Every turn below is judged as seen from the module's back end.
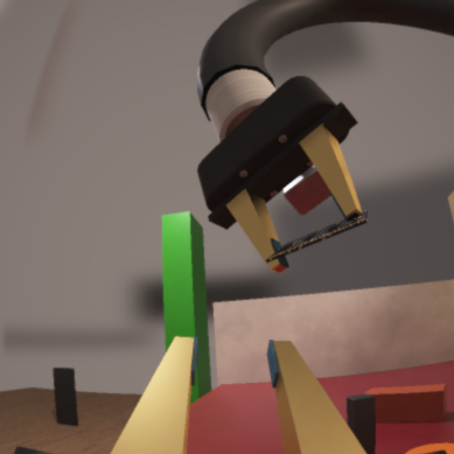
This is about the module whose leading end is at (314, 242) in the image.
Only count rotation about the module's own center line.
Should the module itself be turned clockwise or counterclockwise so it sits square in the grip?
Clockwise
